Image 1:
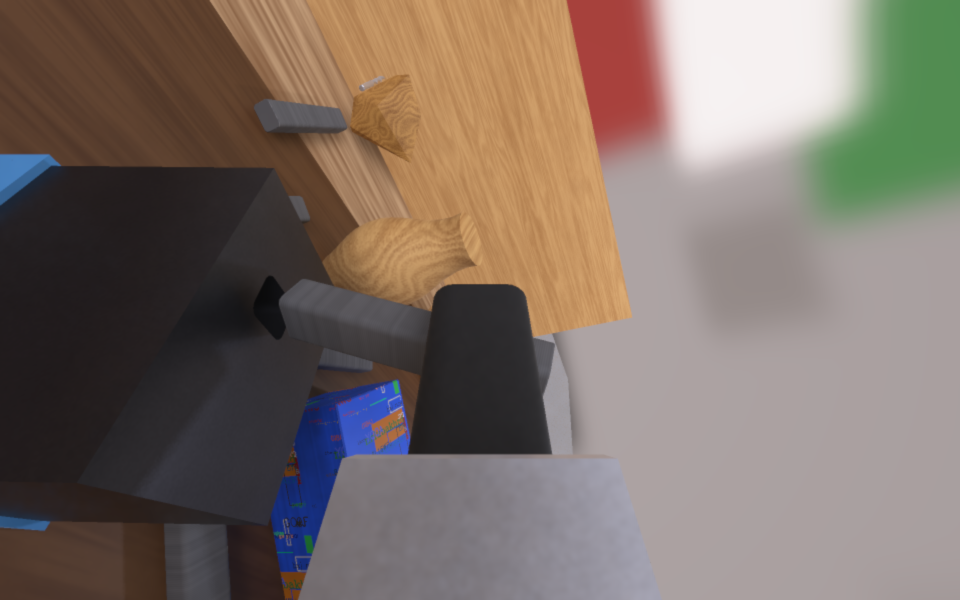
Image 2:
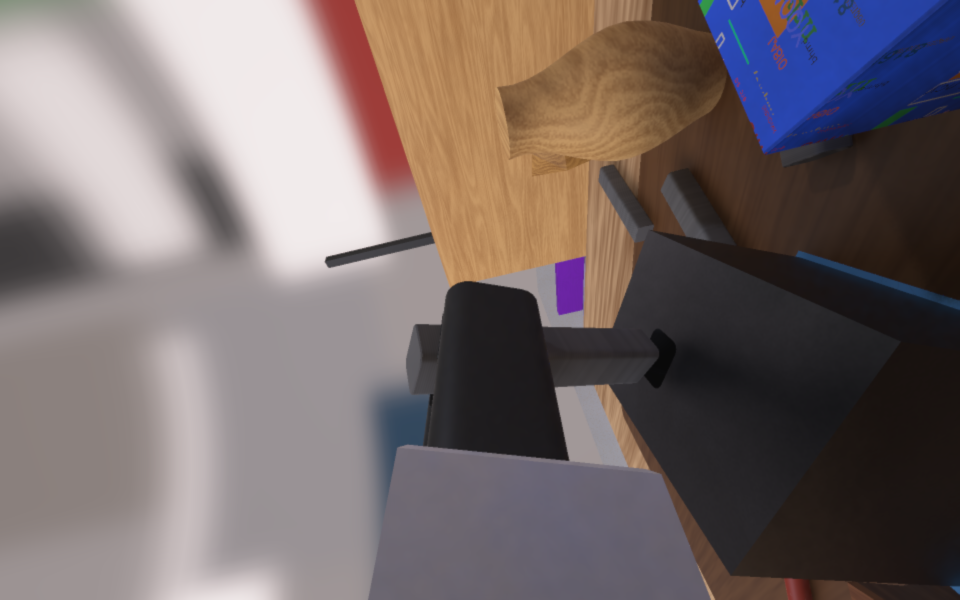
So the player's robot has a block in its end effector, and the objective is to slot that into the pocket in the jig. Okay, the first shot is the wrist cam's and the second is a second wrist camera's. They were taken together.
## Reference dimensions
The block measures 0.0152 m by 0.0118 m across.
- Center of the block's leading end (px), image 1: (297, 308)
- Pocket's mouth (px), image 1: (274, 308)
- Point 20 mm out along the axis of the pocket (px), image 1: (344, 309)
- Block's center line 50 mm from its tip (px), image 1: (465, 354)
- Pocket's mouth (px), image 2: (656, 358)
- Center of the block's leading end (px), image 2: (637, 355)
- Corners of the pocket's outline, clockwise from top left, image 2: (655, 325), (679, 346), (657, 392), (637, 368)
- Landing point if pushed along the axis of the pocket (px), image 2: (656, 358)
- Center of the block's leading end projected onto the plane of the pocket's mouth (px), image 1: (274, 308)
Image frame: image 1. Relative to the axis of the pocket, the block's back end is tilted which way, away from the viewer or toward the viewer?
Toward
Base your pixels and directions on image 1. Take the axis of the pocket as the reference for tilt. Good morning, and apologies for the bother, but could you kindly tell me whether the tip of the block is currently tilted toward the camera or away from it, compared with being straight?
Away
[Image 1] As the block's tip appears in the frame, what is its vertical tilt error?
Tip tilted up
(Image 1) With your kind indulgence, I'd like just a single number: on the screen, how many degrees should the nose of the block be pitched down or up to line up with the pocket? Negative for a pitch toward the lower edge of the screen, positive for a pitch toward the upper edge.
-13.2°
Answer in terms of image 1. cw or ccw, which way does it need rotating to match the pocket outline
ccw
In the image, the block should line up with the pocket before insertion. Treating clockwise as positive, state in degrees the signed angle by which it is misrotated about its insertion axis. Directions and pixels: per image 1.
+14.9°
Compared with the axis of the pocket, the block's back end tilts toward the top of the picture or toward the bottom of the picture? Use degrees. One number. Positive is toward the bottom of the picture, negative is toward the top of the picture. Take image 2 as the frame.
6.4
